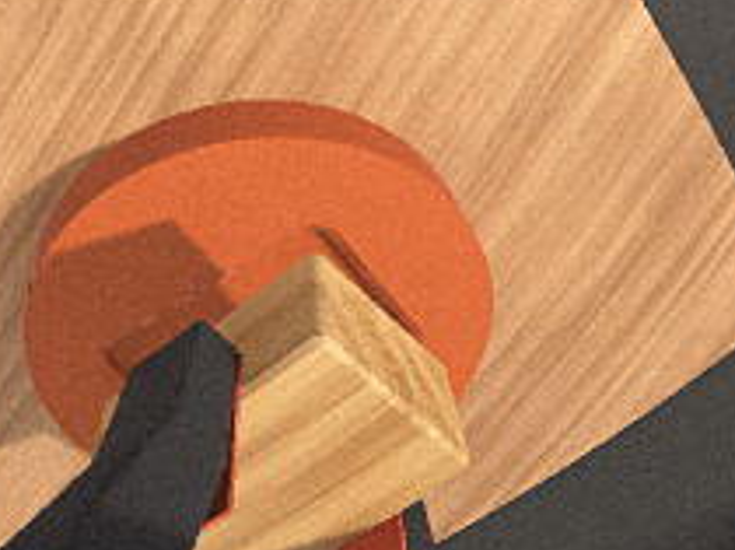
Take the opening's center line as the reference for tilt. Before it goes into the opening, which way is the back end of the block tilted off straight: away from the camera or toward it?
The back end is tilted 6° toward the camera.
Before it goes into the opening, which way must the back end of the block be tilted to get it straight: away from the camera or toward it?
The back end must be tilted 6° away from the camera.
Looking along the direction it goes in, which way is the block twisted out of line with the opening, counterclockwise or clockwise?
It's twisted 8° counterclockwise out of line.
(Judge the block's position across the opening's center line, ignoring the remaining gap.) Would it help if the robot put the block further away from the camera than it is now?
Yes
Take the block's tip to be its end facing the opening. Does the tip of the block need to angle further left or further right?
Further left
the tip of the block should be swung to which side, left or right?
left
